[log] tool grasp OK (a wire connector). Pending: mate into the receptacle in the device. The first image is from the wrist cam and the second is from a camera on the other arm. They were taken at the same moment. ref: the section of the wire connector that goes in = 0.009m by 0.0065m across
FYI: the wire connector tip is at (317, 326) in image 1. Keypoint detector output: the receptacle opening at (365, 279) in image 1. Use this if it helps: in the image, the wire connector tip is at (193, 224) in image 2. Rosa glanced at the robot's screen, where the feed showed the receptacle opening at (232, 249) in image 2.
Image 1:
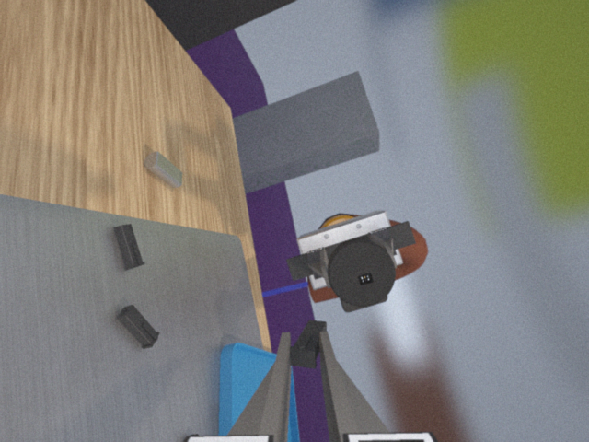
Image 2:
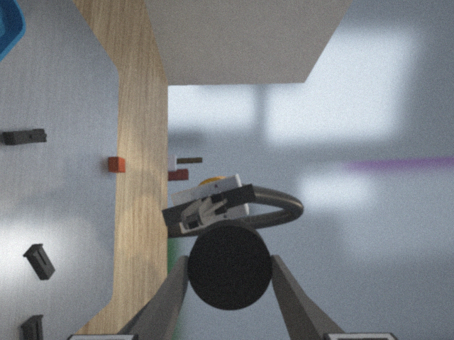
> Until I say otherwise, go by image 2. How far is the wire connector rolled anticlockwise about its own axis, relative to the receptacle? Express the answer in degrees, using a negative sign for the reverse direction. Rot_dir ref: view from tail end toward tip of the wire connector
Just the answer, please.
-16.4
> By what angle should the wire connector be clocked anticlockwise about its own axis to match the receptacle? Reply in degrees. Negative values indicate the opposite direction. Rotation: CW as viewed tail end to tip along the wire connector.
16.4
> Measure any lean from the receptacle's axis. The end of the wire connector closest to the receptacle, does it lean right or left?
It leans right.
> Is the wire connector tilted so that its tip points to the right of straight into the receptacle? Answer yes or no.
yes
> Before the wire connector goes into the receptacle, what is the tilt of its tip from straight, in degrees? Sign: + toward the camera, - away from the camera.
+3.9°
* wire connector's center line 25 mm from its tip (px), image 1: (304, 353)
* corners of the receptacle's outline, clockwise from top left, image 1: (357, 276), (370, 272), (373, 282), (360, 285)
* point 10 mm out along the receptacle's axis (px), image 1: (367, 283)
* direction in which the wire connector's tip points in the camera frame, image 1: [0.30, -0.08, 0.95]
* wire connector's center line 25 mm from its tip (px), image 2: (192, 218)
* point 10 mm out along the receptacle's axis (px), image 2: (231, 243)
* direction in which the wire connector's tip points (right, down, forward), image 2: [0.19, -0.01, -0.98]
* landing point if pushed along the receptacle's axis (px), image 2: (178, 248)
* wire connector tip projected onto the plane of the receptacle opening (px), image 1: (320, 293)
